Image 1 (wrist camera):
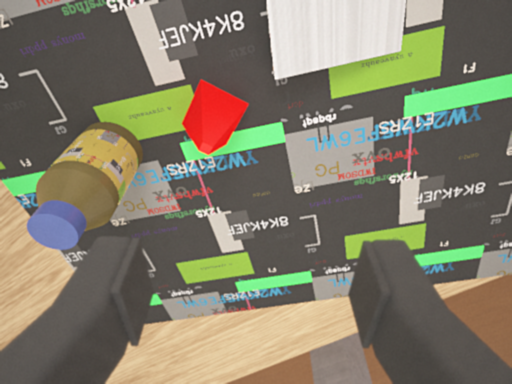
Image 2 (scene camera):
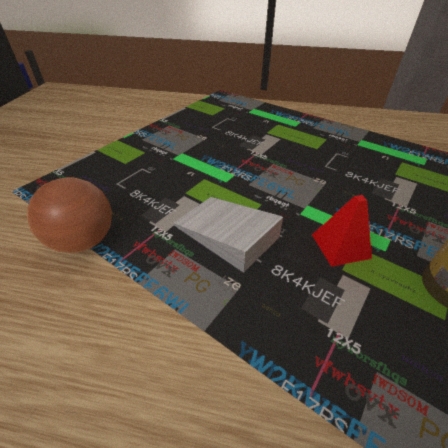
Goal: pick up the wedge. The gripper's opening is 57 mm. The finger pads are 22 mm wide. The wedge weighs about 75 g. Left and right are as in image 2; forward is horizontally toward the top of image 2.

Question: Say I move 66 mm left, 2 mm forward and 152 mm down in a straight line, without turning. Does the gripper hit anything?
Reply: No
